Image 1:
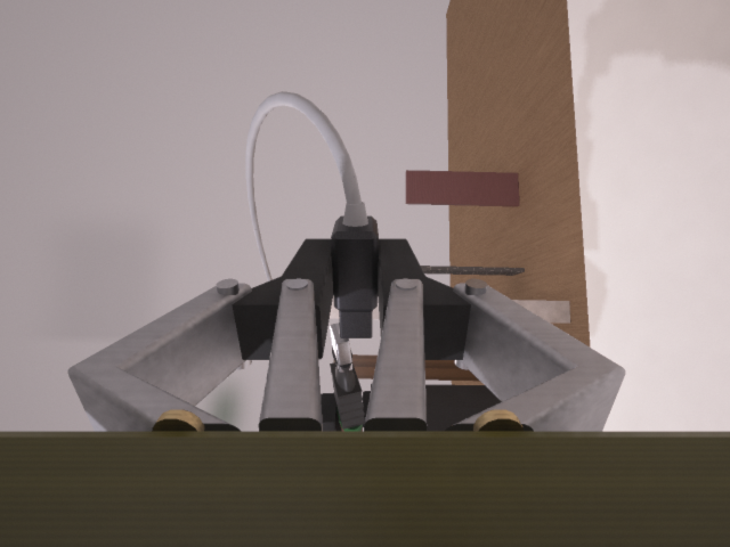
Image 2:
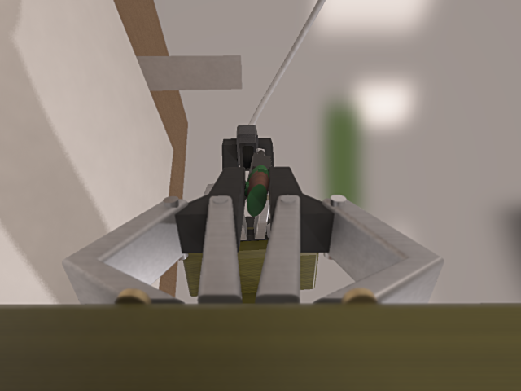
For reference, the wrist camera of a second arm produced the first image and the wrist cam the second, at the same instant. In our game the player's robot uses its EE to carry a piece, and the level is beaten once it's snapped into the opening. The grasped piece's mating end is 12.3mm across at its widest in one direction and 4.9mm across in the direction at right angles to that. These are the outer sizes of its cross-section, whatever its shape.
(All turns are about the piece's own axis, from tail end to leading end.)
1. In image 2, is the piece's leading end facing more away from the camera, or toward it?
Away
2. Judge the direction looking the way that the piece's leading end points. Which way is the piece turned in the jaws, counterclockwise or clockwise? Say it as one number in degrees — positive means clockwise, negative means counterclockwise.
14
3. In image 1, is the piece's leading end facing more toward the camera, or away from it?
Toward
